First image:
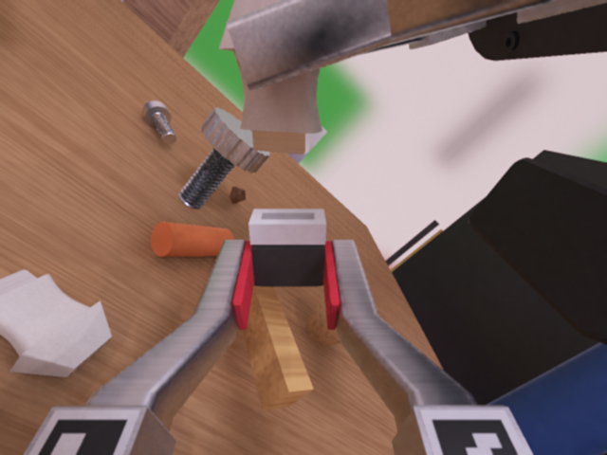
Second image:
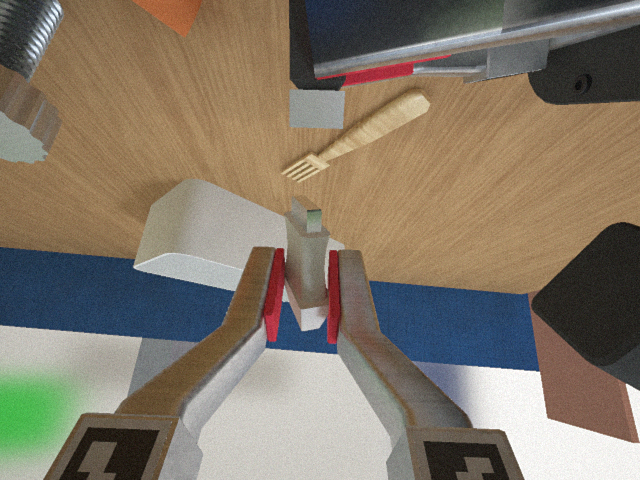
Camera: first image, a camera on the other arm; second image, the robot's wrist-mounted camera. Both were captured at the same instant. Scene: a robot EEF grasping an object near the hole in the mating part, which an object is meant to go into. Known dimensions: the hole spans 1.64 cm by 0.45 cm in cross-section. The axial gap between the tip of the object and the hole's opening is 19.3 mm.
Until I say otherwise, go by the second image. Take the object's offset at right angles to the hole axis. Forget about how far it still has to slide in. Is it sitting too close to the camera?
No

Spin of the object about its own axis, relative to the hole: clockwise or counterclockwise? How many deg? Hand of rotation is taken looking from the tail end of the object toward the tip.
20 degrees clockwise

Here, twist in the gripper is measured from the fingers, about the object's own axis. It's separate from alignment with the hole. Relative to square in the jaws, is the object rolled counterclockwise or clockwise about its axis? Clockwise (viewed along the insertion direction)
clockwise

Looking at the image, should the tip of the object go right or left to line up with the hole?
right

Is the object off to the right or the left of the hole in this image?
The left
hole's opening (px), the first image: (288, 216)
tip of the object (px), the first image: (281, 151)
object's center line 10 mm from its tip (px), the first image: (280, 113)
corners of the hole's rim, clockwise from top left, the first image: (262, 212), (314, 212), (314, 219), (260, 219)
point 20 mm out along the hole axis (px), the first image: (286, 150)
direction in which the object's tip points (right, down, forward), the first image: [0.00, 0.88, 0.48]
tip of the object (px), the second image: (305, 201)
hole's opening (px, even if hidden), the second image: (317, 126)
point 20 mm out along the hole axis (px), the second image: (314, 206)
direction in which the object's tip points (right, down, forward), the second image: [0.03, -0.92, -0.39]
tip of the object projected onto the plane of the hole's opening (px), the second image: (306, 125)
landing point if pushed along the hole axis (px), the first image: (283, 212)

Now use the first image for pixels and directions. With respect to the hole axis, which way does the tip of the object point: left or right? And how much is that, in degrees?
0 degrees

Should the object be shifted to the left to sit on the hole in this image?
No

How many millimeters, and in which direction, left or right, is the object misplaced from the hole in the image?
1.6 mm, left

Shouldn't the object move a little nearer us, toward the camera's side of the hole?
Yes

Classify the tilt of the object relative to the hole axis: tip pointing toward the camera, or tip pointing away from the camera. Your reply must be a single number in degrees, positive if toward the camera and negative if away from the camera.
0
